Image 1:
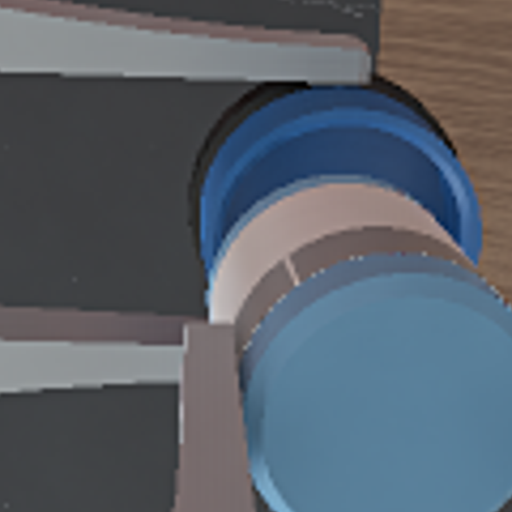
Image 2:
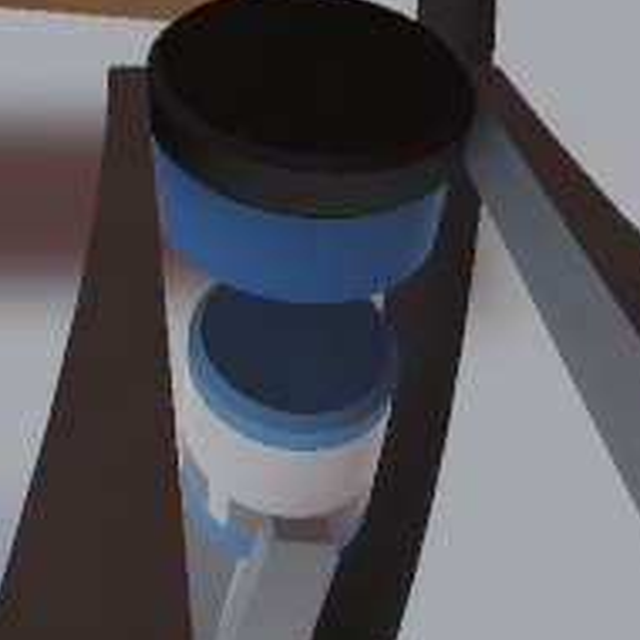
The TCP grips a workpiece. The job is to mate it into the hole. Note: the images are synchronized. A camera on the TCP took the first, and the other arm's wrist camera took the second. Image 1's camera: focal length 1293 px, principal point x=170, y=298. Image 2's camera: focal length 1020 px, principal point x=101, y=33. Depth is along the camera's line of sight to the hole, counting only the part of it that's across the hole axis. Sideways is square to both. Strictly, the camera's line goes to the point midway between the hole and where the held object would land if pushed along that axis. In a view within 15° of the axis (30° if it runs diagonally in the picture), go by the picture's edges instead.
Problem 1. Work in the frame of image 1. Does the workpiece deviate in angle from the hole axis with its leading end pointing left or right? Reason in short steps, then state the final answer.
Leading end at x=329, y=290
30 mm back along its center line: x=375, y=378
If it were straight, that would be at x=363, y=381
The difference has a component of 12.3 px right
At about 8.36 px/mm, that's 12.3 / 8.36 = 1.5 mm
Its rear end leans asin(1.5 / 30) = 3° that way, so its leading end points left
Answer: Left

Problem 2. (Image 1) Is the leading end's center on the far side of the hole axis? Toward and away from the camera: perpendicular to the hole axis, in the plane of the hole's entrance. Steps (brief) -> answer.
Image 1: leading end at x=329, y=290, hole at x=342, y=245
Image 2: leading end at x=293, y=333, hole at x=291, y=199
Let g be the gap along the axis, d the offset away from image 1's camera, and s the offset to the right in image 1
s ≈ -4.3 mm
In image 1 it looks 5.1 mm out along the axis: 0.37 g + 0.93 d + 0.03 s = 5.1
In image 2 it looks 22.1 mm out along the axis: 0.77 g - 0.13 d - 0.63 s = 22.1
Solving: g = 24.5 mm, d = -4.1 mm
Answer: No
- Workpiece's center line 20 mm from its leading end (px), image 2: x=283, y=407
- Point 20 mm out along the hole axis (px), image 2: x=279, y=289
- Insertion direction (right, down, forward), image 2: [0.00, -0.85, -0.52]
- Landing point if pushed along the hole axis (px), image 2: x=308, y=223
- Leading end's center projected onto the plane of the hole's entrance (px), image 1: x=308, y=233

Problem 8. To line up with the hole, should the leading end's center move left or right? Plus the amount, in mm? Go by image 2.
3.2 mm left

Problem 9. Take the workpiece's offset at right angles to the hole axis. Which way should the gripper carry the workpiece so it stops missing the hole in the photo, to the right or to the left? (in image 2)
It should carry it to the left.

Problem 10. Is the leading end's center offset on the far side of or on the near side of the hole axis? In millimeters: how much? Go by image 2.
5.0 mm to the near side

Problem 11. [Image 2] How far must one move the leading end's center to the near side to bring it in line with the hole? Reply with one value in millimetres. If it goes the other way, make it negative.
-5.0
